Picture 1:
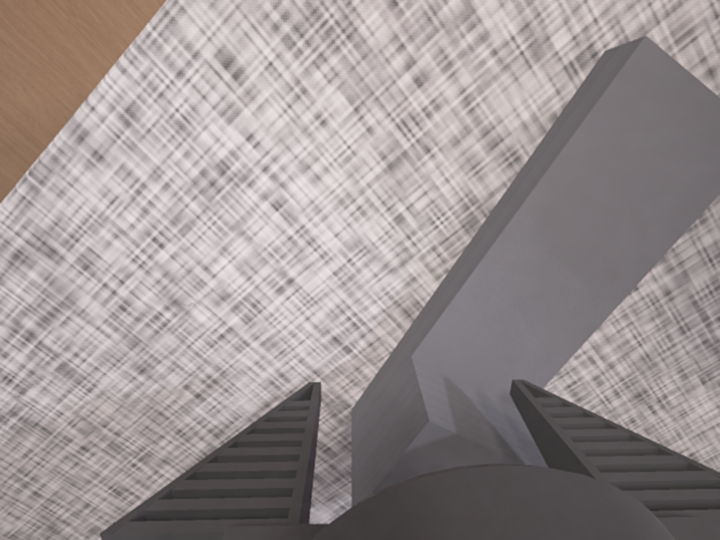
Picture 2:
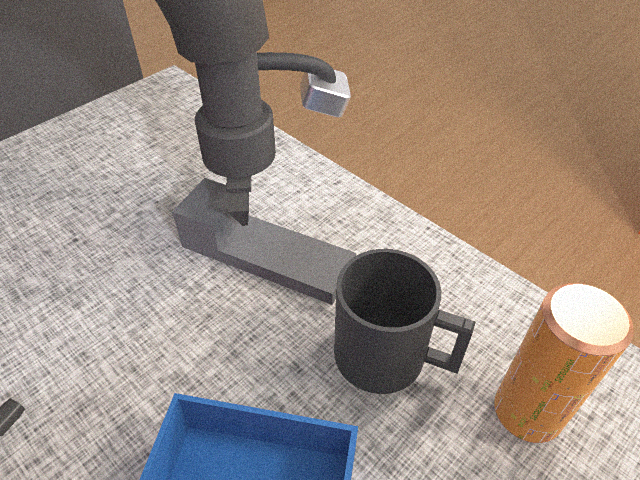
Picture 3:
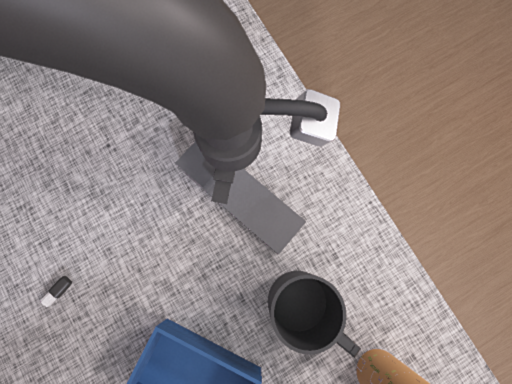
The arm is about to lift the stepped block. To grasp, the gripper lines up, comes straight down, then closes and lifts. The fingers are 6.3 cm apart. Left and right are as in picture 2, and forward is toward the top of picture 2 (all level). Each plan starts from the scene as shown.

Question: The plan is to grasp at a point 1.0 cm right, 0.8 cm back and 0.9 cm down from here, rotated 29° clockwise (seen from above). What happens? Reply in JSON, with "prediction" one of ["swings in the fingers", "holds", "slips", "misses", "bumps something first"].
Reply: {"prediction": "misses"}

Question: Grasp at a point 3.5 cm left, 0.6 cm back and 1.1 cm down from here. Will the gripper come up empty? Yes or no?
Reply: Yes

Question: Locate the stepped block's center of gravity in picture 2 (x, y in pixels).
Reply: (247, 237)

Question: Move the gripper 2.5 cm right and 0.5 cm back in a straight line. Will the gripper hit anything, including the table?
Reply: No.
